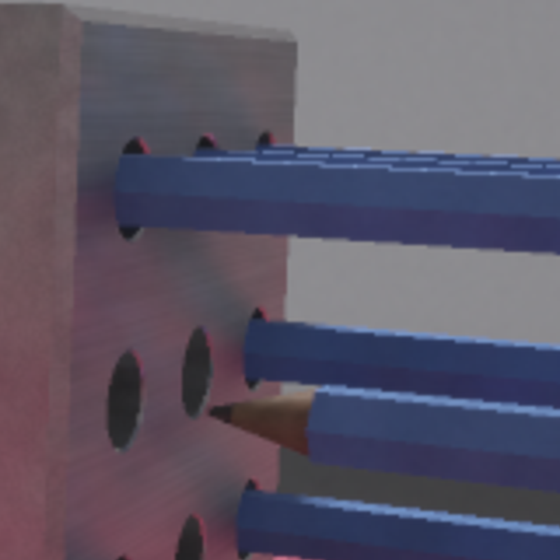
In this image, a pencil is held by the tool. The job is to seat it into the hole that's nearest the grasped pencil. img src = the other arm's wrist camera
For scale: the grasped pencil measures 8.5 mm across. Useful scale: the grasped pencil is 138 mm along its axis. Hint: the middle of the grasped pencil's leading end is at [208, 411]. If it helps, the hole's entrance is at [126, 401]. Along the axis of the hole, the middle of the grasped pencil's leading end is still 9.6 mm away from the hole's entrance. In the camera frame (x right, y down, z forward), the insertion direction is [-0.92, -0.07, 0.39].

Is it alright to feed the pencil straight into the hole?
Yes. It's lined up and straight, so guide it straight in.
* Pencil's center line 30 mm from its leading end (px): [496, 443]
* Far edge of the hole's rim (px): [143, 402]
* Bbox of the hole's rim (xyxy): [107, 352, 144, 450]
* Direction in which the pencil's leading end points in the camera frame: [-0.91, -0.08, 0.41]
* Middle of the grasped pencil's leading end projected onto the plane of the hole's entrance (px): [124, 402]
